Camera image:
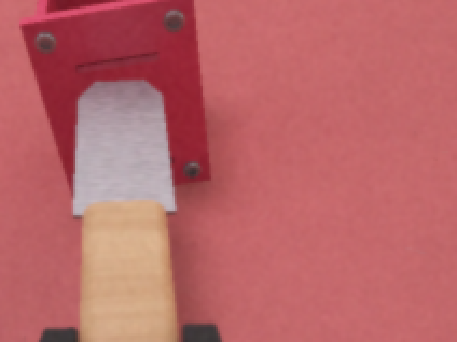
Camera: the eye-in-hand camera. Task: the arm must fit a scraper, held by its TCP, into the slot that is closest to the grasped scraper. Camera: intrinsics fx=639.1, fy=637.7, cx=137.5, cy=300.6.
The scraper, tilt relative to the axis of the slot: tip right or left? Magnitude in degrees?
Left, 1°
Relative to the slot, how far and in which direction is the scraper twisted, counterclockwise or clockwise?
It's twisted 8° clockwise.
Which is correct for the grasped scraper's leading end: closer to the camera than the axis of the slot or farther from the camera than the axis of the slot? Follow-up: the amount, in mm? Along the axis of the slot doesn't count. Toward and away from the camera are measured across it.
Farther, 1.8 mm
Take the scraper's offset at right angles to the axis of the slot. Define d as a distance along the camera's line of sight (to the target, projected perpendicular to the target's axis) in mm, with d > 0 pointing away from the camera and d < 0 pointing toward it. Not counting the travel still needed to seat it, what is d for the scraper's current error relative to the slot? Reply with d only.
1.8
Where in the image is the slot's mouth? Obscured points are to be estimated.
(117, 62)
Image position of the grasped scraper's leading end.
(119, 82)
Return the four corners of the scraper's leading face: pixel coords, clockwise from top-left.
(94, 82), (144, 80), (144, 82), (95, 84)
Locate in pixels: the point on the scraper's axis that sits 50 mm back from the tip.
(124, 206)
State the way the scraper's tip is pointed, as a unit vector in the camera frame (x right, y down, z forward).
[-0.04, -0.75, 0.66]
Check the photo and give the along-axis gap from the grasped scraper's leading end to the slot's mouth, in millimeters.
6.8 mm
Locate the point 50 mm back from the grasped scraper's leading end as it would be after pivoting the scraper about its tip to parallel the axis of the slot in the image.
(120, 205)
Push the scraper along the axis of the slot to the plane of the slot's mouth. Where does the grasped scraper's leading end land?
(119, 69)
